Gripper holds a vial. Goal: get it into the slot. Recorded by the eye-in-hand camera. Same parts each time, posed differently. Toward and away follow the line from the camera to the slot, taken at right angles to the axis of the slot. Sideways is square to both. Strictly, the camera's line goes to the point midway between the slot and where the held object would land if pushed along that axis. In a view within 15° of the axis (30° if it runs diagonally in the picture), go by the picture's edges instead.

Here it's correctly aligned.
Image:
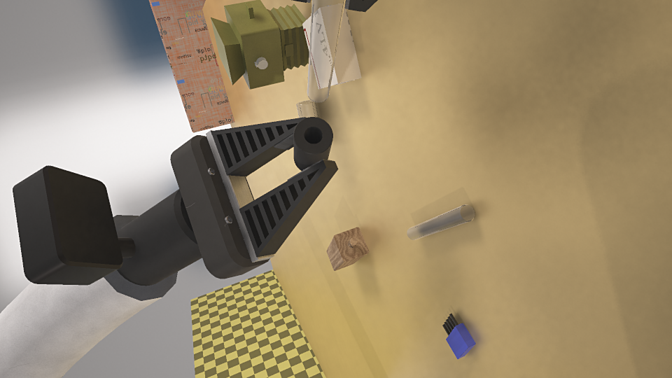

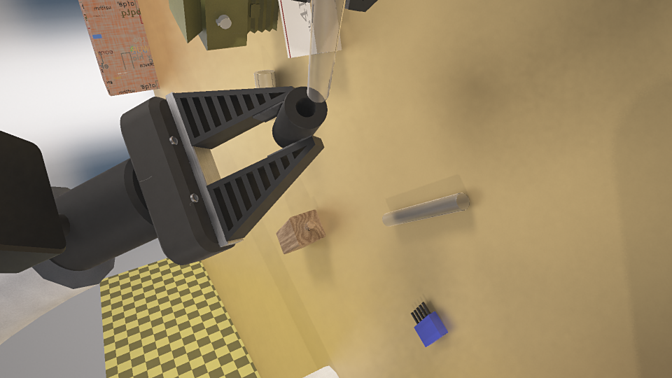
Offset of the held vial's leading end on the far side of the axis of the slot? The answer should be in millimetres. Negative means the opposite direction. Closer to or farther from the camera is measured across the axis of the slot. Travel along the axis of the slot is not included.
-2.6

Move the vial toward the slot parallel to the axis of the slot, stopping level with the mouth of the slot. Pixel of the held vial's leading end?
(305, 113)

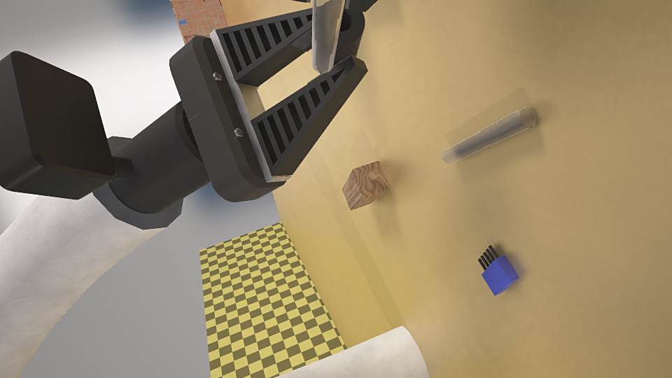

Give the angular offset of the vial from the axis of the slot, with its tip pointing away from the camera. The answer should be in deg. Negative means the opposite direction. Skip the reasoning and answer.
6

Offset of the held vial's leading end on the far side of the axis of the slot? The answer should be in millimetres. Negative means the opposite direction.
-21.7

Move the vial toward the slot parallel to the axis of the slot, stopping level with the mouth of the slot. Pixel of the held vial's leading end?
(322, 64)

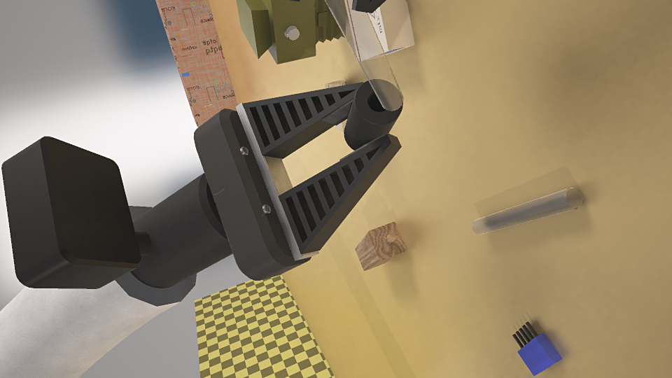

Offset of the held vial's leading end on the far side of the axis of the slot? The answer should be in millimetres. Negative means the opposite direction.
-1.7

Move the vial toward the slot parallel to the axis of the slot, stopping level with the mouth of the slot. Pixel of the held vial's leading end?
(388, 109)

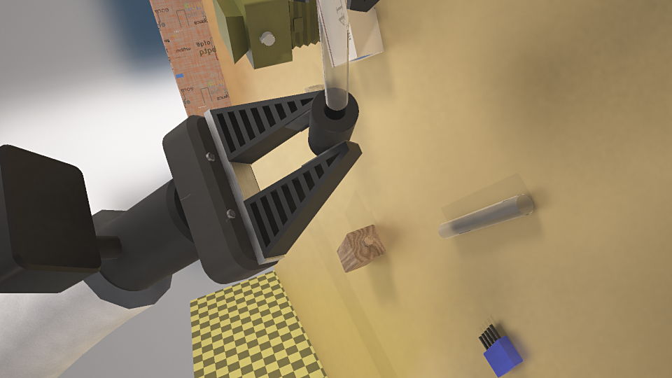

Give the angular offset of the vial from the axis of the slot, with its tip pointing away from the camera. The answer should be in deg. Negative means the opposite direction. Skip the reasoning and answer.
-2

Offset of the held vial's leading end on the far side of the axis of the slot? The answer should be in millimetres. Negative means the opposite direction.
0.0

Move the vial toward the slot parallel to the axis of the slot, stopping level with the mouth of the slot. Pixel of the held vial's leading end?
(335, 109)

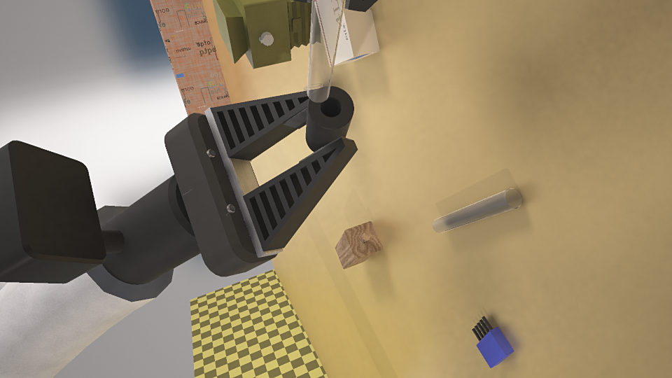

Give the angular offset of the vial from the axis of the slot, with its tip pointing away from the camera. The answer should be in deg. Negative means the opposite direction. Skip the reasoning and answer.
0

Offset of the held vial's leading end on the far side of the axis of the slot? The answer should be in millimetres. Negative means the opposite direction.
-1.5

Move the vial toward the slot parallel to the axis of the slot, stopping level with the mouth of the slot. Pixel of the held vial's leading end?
(316, 107)

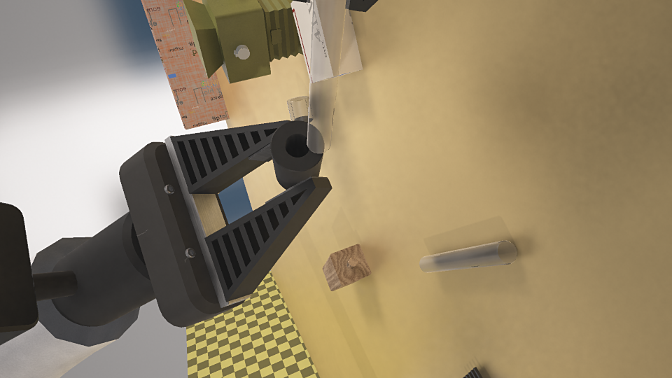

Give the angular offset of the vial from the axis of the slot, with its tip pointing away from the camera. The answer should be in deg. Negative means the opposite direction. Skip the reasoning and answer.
-24

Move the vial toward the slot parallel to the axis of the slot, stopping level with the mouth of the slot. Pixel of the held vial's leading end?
(318, 147)

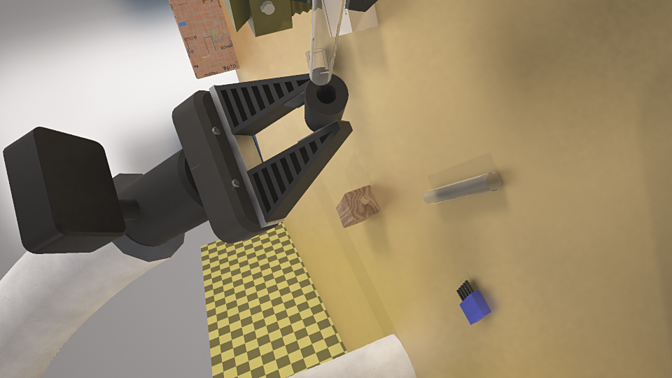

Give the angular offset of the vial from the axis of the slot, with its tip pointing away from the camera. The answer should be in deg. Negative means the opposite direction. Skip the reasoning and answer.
0

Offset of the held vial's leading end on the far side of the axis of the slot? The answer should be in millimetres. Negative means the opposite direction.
-1.3

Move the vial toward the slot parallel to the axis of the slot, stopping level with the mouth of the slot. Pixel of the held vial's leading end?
(318, 95)
